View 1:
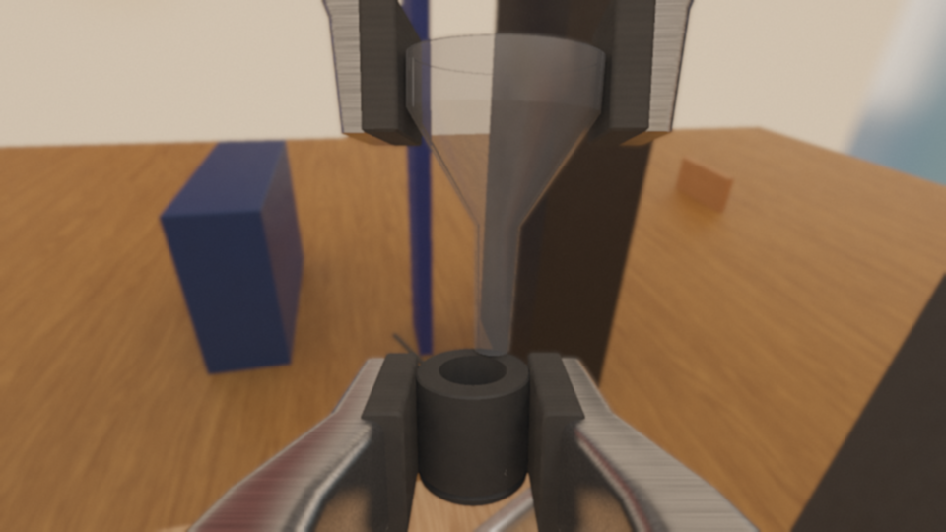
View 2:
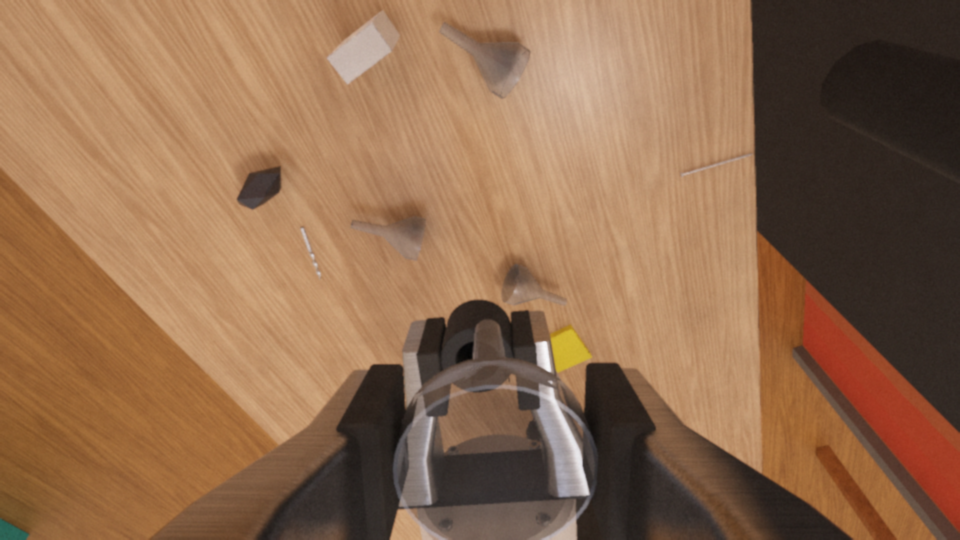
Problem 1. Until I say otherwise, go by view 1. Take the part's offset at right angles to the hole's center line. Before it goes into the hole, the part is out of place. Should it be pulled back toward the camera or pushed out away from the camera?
Pulled back

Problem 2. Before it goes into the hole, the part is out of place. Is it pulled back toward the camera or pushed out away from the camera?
Pushed out

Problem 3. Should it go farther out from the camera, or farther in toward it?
Farther in toward the camera, 10 mm.

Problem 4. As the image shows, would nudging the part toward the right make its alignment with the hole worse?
Yes

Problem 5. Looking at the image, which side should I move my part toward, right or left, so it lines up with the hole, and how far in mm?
Left, 4 mm

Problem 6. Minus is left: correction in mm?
-4 mm

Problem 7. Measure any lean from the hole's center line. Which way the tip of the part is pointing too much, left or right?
It points too much to the left.
